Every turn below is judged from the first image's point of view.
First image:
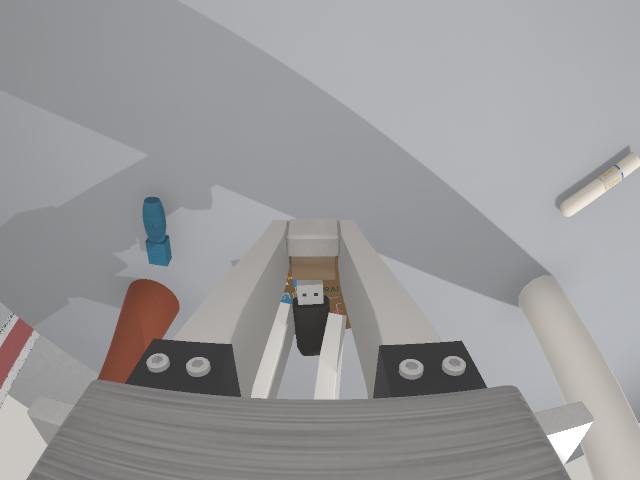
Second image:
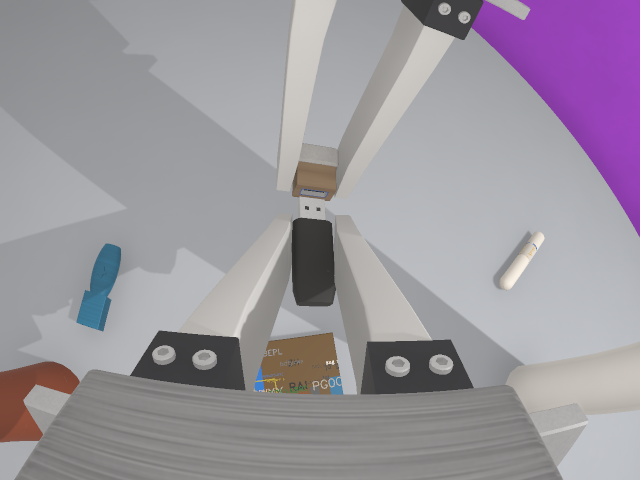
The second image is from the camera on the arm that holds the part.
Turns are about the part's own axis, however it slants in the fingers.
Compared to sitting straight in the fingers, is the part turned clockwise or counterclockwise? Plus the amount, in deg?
18 degrees counterclockwise
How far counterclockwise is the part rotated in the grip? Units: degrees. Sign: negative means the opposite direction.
18
